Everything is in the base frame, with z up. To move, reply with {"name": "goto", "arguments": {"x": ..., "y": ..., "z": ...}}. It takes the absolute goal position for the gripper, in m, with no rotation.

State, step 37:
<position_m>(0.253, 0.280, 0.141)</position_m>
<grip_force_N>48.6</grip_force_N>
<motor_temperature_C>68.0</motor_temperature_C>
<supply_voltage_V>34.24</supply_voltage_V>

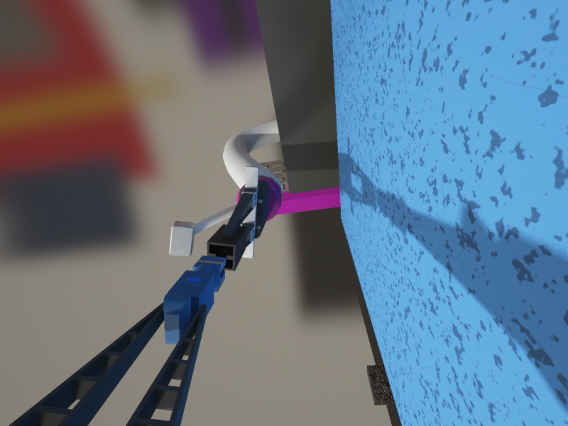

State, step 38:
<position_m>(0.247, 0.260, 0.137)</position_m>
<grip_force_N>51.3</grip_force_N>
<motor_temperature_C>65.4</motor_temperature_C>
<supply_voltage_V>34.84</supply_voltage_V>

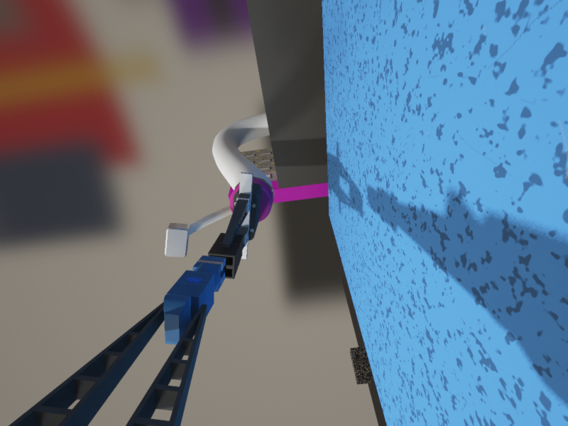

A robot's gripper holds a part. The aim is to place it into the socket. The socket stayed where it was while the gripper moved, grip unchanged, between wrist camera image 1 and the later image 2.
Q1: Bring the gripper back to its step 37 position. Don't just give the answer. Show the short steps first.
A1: Now at (0.247, 0.260, 0.137)
Move by (0.006, 0.020, 0.004)
x: 0.247 + 0.006 = 0.253
y: 0.260 + 0.020 = 0.280
z: 0.137 + 0.004 = 0.141
So: {"name": "goto", "arguments": {"x": 0.253, "y": 0.280, "z": 0.141}}
